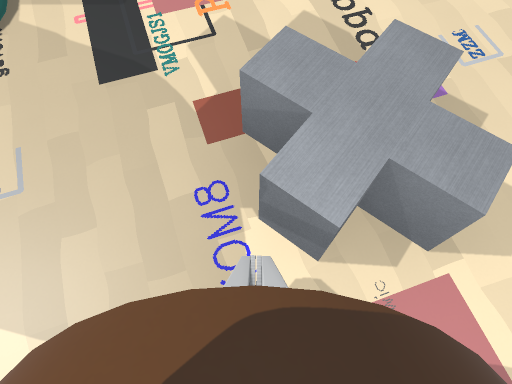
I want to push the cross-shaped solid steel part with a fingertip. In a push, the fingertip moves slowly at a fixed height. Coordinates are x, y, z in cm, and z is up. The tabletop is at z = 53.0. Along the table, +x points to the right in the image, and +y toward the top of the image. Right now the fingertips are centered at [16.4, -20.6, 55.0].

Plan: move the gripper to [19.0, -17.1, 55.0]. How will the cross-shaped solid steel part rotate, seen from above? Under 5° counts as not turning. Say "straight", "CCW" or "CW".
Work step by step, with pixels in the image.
The push goes from [256, 266] to [338, 158].
In the image, it goes mostly up.
The center of mass is at [356, 138]. Projected to the push's height, it's at [359, 133].
The push's line passes through the center of mass.
Pushing up, through the center of mass, slides it with almost no turn.
Answer: straight
